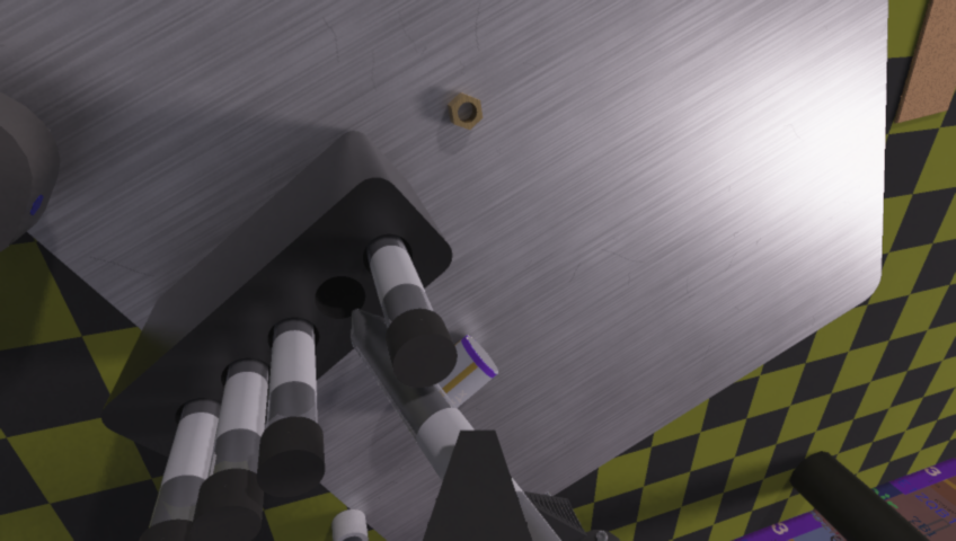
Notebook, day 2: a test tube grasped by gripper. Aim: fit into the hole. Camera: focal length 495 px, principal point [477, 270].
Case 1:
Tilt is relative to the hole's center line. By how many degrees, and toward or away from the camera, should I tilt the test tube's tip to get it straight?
8 degrees, away from the camera.
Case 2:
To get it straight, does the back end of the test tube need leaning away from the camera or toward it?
Toward the camera
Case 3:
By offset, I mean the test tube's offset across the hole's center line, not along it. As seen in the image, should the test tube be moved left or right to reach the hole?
Left
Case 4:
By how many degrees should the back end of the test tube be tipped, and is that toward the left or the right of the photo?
16°, toward the left.
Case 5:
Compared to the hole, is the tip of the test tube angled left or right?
Left.
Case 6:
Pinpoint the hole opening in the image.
[340, 297]
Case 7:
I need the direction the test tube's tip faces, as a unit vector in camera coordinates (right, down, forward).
[-0.56, -0.49, 0.67]
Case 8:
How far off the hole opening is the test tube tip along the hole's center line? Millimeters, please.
10.9 mm
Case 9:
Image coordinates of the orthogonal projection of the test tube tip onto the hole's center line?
[343, 315]
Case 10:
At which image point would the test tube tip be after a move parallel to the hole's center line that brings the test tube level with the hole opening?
[353, 296]
